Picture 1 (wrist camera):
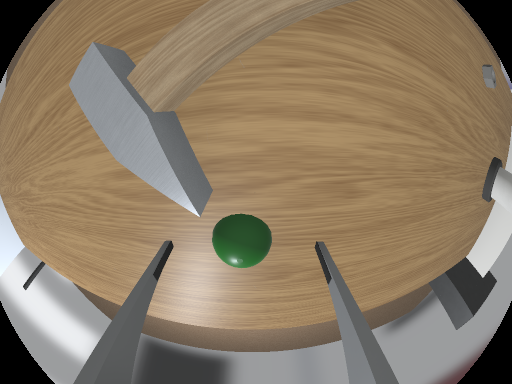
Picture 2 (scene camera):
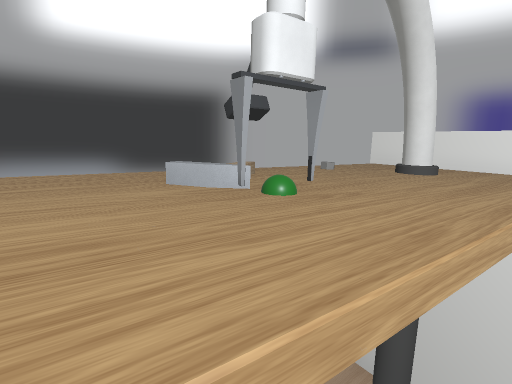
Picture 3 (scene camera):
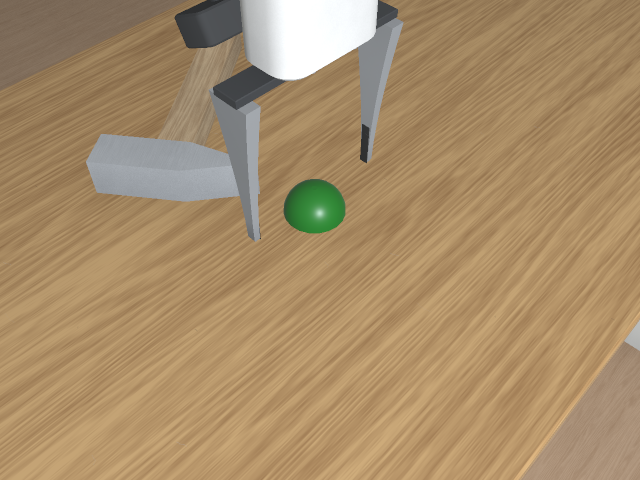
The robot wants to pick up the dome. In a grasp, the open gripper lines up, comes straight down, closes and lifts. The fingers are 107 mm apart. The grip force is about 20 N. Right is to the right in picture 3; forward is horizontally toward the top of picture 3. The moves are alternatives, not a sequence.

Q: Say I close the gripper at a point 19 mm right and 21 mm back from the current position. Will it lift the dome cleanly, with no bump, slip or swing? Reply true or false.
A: false

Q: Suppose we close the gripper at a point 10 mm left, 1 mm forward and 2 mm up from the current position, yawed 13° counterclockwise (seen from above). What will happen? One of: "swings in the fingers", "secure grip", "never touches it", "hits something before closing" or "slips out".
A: slips out
